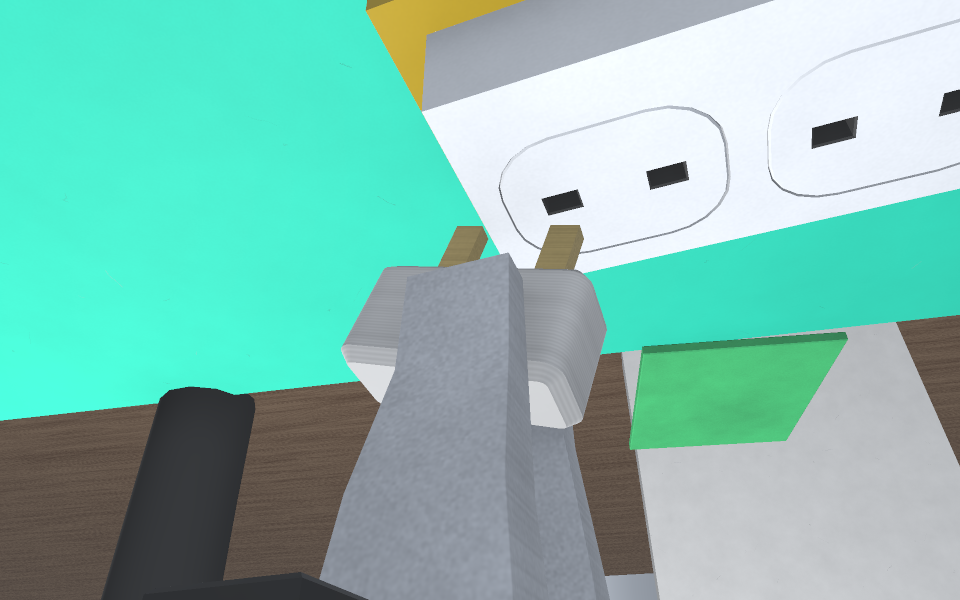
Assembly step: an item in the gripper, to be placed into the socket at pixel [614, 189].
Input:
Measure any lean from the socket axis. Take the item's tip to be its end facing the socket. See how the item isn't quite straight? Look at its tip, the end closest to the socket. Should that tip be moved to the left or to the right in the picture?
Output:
Left
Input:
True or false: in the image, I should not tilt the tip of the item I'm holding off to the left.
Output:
False
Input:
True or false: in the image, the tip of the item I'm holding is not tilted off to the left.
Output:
True
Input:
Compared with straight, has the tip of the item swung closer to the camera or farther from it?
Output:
farther
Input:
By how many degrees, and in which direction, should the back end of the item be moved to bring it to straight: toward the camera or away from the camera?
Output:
4°, away from the camera
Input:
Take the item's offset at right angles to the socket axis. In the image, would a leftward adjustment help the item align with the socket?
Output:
No
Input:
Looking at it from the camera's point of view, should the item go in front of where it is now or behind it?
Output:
front
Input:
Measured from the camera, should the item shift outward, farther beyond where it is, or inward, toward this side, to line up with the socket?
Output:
Inward
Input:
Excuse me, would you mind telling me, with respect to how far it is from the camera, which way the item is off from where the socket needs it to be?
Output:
Too far from the camera
